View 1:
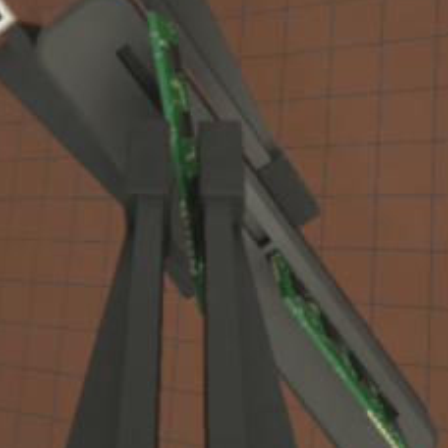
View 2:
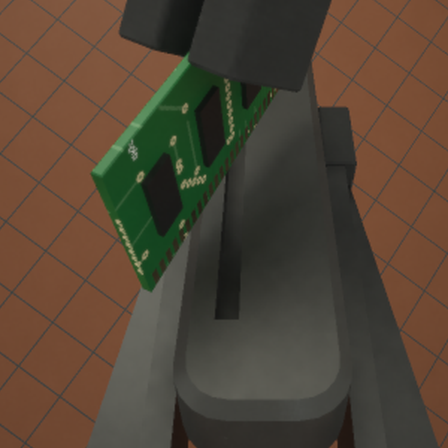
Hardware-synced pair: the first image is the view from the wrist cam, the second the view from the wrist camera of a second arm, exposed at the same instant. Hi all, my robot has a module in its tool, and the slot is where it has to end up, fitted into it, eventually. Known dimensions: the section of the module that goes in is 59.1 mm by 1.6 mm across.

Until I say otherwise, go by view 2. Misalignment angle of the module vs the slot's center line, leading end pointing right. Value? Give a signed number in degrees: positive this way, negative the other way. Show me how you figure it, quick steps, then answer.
Leading end at (232, 156)
10 mm back along its center line: (228, 120)
If it were straight, that would be at (230, 112)
The difference has a component of 2.0 px left
At about 5.76 px/mm, that's 2.0 / 5.76 = 0.3 mm
Its tail end leans asin(0.3 / 10) = 2° that way, so its leading end points right
Final answer: 2
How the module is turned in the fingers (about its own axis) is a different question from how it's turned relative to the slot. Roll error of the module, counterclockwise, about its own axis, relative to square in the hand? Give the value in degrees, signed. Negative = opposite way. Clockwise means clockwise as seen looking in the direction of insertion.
10
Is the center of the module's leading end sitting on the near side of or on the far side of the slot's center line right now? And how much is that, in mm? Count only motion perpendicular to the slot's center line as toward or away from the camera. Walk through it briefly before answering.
View 2: leading end at (232, 156), slot at (234, 185)
View 1: leading end at (194, 155), slot at (196, 150)
Let g be the gap along the axis, d the offset away from view 2's camera, and s the offset to the right in view 2
s ≈ -0.1 mm
In view 2 it looks 5.4 mm out along the axis: 0.73 g + 0.68 d = 5.4
In view 1 it looks -0.6 mm across the axis (right is positive): 0.63 d - 0.78 s = -0.6
Solving: g = 8.4 mm, d = -1.1 mm
Final answer: Near side, 1.1 mm
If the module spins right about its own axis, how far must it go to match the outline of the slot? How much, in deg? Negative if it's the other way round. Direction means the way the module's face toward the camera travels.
25
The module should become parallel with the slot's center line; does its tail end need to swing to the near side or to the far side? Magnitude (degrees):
Far side, 12°
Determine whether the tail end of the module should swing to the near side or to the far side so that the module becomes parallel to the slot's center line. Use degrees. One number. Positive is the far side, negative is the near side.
12
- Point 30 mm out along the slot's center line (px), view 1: (197, 185)
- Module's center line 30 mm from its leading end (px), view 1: (178, 166)
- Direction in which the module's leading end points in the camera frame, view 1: [0.12, -0.12, 0.98]
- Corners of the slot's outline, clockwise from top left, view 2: (231, 98), (247, 98), (238, 319), (214, 319)
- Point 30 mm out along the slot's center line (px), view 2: (228, 50)
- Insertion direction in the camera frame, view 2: [0.00, 0.76, 0.65]
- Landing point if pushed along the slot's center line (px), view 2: (234, 188)
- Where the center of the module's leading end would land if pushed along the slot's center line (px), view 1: (194, 146)
